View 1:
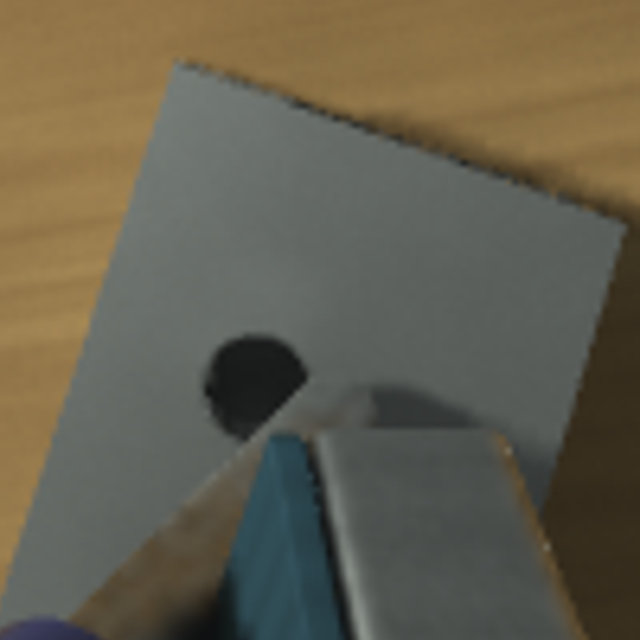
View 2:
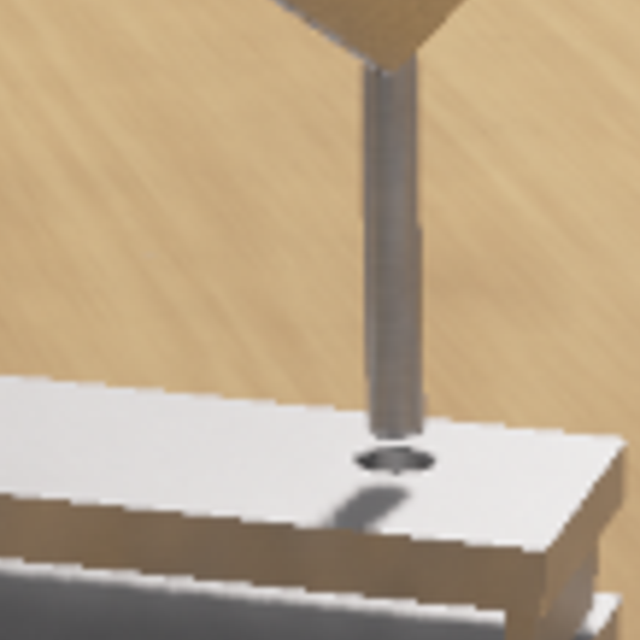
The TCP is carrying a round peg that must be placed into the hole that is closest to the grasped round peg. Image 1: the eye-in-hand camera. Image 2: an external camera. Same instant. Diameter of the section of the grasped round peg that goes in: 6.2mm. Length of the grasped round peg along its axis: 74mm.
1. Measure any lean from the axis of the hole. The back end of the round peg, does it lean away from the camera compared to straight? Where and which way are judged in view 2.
Yes
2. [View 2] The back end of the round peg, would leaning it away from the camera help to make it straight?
No
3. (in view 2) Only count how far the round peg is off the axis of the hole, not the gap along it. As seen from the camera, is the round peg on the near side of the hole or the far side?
near
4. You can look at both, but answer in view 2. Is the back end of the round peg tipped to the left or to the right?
left
